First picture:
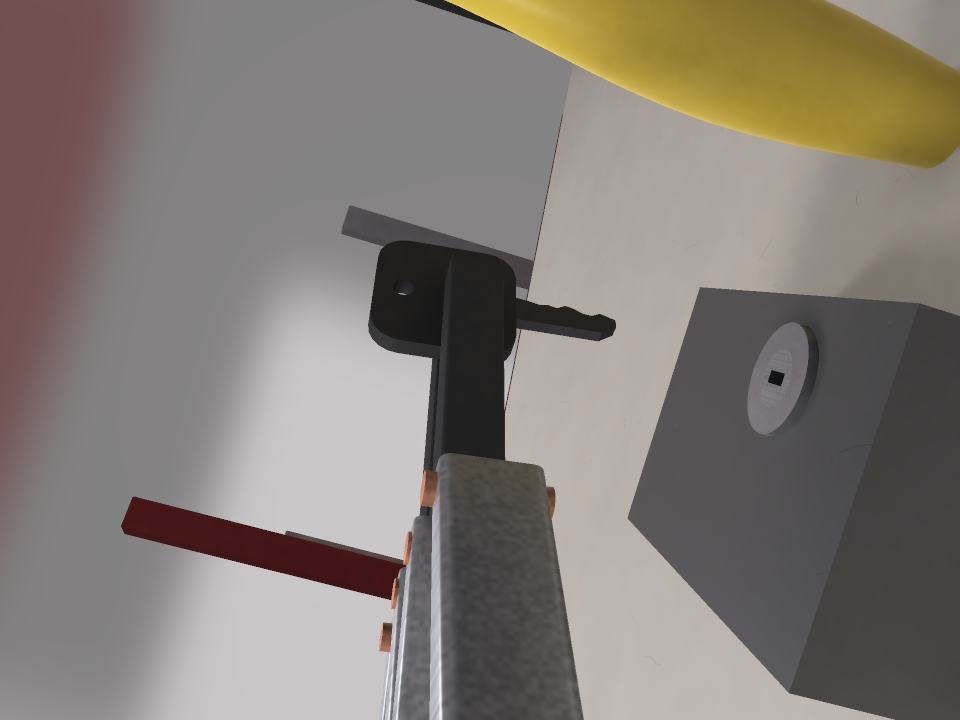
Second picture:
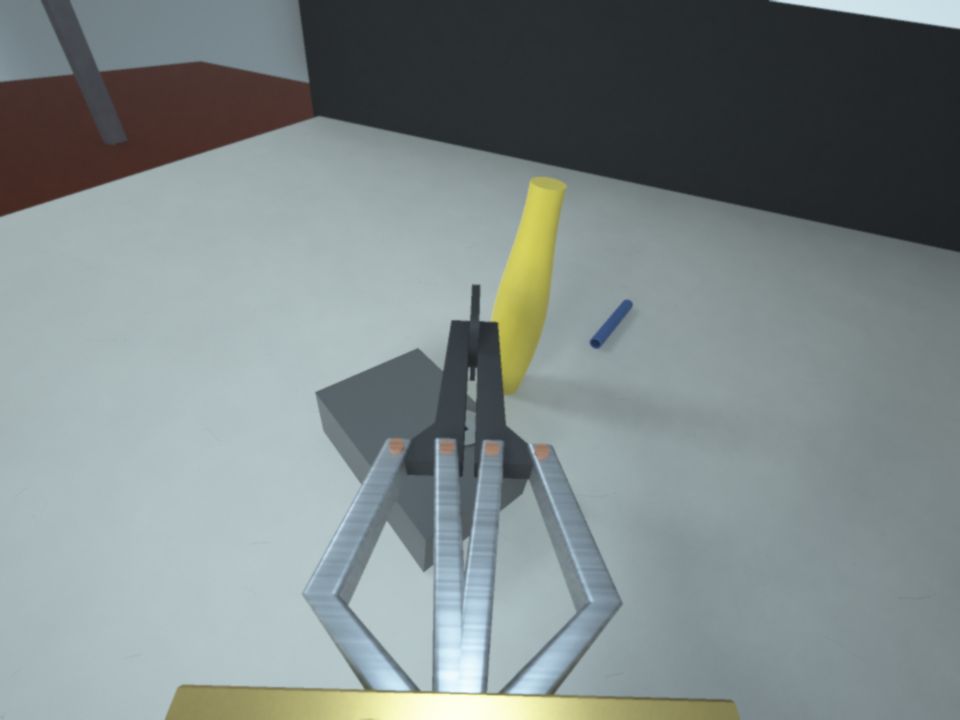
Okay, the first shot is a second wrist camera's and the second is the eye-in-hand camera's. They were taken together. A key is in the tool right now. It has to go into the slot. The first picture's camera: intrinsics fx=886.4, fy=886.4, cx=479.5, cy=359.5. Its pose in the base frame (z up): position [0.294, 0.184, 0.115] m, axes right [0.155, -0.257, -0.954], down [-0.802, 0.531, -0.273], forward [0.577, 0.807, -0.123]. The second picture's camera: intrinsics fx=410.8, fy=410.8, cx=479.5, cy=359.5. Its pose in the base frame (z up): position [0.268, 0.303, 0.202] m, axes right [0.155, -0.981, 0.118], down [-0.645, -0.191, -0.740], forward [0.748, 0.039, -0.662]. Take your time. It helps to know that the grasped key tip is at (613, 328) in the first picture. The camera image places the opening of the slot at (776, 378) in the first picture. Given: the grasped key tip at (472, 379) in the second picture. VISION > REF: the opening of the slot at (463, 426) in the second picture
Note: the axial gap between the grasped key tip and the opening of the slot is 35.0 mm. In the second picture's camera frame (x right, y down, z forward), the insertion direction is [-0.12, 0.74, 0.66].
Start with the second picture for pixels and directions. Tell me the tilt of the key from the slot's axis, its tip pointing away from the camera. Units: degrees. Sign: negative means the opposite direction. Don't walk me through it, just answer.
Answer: 6
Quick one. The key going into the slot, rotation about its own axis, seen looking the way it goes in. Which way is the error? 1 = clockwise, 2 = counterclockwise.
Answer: 1
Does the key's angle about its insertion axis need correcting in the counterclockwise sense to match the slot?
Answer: Yes.
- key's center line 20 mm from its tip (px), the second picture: (473, 349)
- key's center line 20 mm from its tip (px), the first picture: (512, 311)
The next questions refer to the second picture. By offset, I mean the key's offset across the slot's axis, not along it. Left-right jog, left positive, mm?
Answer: 1.1 mm
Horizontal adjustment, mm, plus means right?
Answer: -1.1 mm
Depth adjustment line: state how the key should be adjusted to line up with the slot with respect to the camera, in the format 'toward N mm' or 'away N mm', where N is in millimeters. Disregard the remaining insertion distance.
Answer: away 0.6 mm
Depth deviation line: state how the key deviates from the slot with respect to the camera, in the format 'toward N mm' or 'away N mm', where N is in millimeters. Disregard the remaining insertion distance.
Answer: toward 0.6 mm
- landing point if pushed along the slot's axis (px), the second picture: (465, 427)
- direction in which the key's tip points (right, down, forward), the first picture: [0.98, 0.15, 0.14]
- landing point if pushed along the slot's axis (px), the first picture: (779, 377)
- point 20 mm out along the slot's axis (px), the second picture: (466, 400)
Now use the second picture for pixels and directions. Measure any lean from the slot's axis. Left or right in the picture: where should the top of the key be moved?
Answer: Right
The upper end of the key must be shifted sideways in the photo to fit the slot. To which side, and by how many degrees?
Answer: Right, 4°
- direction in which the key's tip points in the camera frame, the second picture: [-0.04, 0.67, 0.74]
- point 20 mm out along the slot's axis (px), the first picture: (683, 350)
